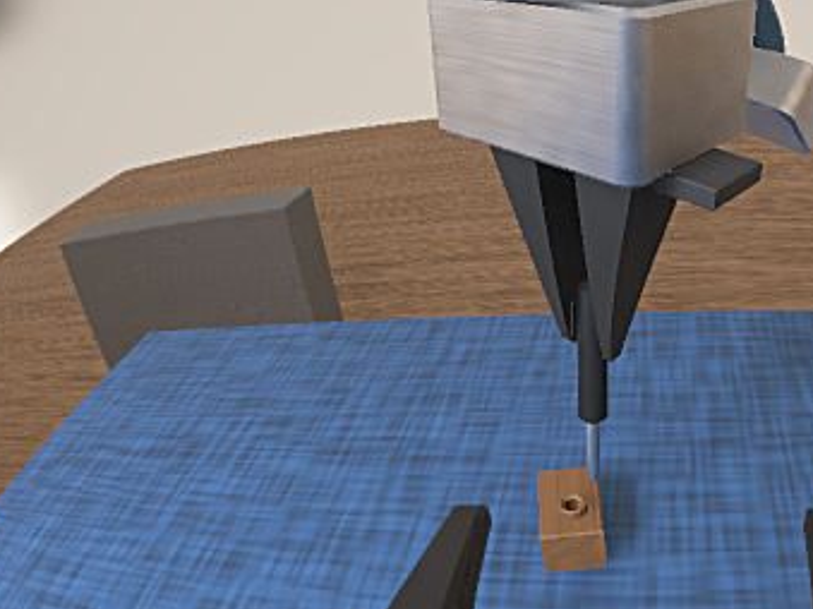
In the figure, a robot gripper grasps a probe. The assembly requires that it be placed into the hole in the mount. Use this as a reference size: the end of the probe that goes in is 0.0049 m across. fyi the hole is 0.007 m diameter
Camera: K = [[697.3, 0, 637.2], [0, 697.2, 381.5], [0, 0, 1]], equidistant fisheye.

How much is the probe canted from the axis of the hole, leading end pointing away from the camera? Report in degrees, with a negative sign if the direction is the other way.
-8
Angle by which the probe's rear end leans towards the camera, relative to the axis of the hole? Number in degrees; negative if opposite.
-8
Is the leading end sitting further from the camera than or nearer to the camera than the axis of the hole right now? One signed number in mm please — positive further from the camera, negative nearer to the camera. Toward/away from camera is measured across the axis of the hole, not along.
-11.4
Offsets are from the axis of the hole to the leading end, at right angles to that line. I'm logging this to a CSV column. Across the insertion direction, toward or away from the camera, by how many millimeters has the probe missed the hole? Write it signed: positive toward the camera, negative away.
11.4
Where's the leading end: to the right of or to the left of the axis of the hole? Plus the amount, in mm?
9.3 mm right
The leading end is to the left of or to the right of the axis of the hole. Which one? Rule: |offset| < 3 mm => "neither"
right
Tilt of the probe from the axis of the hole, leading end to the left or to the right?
left
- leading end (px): (593, 483)
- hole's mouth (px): (572, 502)
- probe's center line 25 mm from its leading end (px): (592, 426)
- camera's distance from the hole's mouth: 29.1 cm
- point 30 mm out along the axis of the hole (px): (564, 447)
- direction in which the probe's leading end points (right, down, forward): [-0.03, 0.90, 0.44]
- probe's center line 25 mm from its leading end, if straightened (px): (587, 432)
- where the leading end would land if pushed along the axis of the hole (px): (596, 519)
